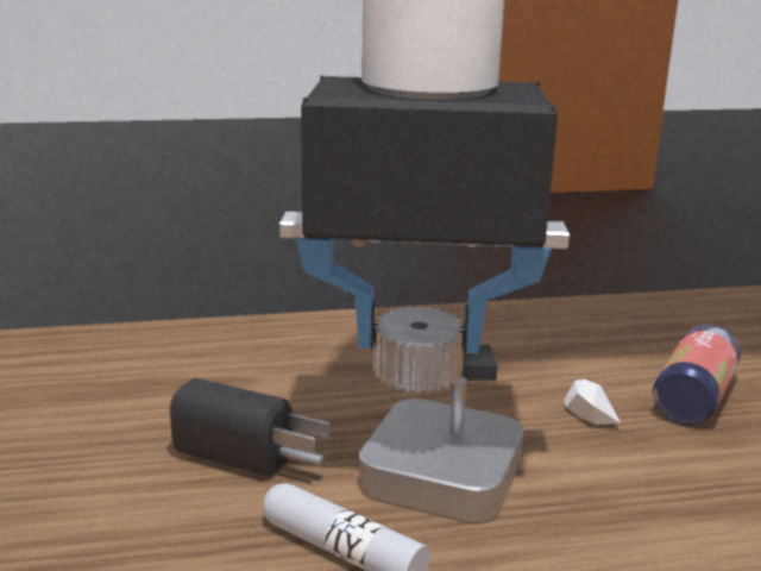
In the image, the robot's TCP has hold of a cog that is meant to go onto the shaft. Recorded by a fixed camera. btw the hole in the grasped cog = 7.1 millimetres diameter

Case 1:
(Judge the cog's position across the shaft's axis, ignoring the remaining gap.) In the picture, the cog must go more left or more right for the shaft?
More right
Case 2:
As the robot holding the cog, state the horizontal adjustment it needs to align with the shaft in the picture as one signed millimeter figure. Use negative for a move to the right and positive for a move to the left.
-16.9 mm
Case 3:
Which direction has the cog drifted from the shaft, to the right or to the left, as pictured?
It has drifted to the left.
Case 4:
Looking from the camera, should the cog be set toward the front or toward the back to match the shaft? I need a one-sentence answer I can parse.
It should be set toward the back.
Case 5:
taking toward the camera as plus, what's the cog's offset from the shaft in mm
+8.3 mm
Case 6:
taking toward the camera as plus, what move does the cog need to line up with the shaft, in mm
-8.3 mm
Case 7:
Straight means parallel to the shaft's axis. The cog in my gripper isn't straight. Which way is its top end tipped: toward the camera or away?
Toward the camera.
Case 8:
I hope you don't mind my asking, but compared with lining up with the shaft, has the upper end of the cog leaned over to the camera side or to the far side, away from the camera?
Camera side
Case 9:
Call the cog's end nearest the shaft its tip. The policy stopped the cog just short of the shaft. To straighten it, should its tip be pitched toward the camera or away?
Its tip should be pitched toward the camera.
